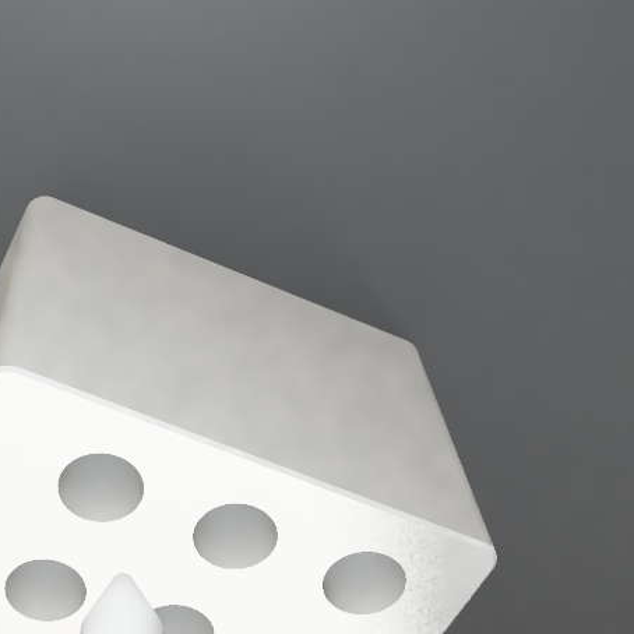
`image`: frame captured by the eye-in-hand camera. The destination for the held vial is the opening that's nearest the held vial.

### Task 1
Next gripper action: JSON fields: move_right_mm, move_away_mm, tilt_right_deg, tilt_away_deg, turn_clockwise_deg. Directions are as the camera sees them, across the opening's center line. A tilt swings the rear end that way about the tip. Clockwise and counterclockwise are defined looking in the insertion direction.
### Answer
{"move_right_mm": -2.8, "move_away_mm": -2.6, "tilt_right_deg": -1, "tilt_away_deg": 2, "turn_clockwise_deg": 0}
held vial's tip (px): x=122, y=580
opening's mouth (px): x=100, y=488
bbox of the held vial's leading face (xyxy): [112, 572, 132, 588]
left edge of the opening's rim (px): x=57, y=485
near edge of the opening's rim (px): x=102, y=453
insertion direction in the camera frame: [0.02, -0.44, 0.90]
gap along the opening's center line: 11.2 mm
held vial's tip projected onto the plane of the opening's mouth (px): x=125, y=508
